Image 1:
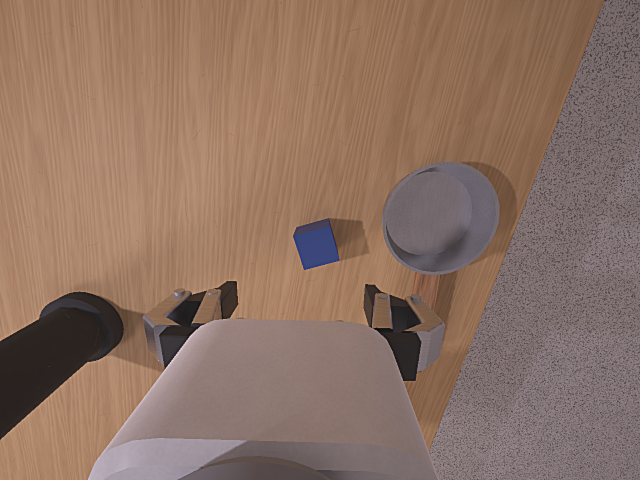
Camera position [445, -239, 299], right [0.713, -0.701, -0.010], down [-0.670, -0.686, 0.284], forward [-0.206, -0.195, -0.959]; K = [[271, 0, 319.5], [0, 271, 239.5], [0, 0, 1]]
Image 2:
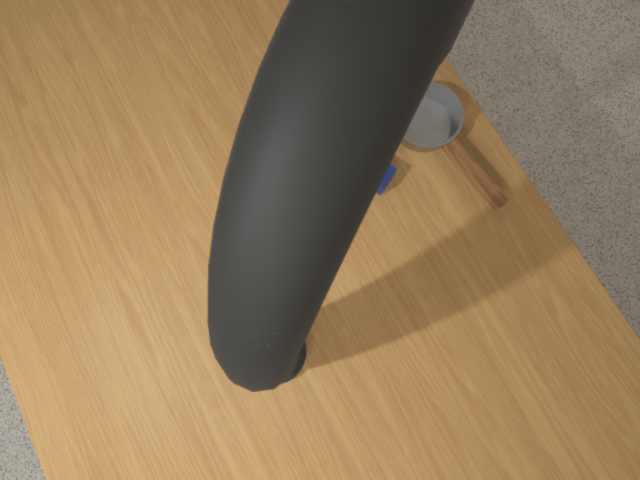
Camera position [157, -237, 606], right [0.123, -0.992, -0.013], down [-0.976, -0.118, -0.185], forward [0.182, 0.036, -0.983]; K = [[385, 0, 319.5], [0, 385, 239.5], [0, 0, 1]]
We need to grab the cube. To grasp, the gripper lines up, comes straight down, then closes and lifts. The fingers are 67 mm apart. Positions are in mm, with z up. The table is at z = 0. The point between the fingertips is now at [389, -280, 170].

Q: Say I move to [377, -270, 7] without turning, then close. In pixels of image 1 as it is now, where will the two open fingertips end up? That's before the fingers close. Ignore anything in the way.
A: [267, 224] and [328, 226]

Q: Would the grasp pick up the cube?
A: No

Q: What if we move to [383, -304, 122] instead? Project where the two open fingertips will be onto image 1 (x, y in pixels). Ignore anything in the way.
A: [277, 289] and [370, 291]

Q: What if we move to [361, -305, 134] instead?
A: [254, 317] and [350, 319]
